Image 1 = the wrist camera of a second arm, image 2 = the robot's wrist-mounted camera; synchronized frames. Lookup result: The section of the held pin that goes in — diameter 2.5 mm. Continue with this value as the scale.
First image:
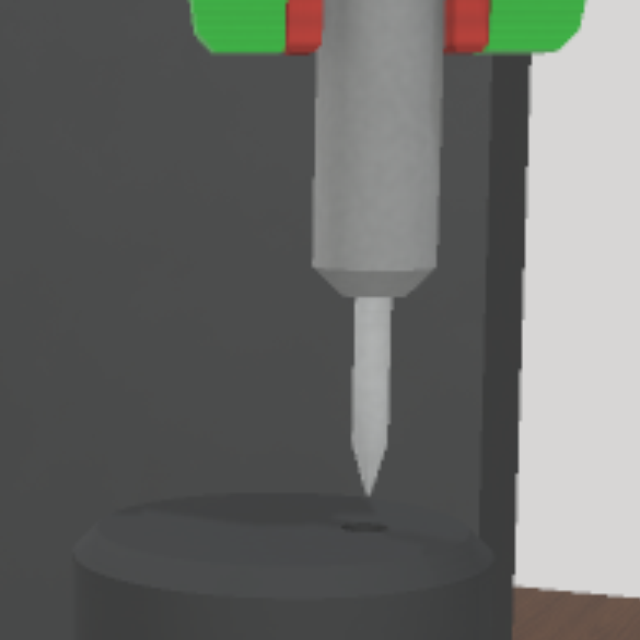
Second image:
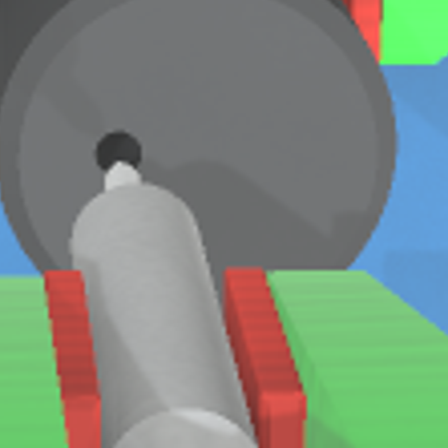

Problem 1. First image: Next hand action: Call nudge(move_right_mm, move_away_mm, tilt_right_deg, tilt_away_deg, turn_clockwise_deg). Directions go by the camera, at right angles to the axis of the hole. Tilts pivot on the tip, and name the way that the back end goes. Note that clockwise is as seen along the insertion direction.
nudge(-0.1, 0.1, 0, 0, 0)
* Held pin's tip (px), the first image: (368, 493)
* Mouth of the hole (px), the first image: (365, 527)
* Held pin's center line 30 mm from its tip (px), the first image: (379, 63)
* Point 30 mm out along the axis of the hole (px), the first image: (375, 100)
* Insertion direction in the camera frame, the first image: [0.00, 0.98, 0.22]
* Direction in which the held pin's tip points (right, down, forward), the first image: [0.00, 0.98, 0.22]
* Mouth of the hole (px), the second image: (118, 153)
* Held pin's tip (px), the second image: (118, 163)
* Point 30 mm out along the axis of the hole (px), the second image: (152, 310)
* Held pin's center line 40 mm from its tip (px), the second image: (165, 393)
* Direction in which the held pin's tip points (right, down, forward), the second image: [-0.02, -0.25, 0.97]
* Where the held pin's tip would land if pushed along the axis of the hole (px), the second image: (116, 152)
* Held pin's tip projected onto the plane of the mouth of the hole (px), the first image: (367, 527)

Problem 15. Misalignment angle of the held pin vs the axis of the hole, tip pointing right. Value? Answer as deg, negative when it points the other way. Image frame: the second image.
0
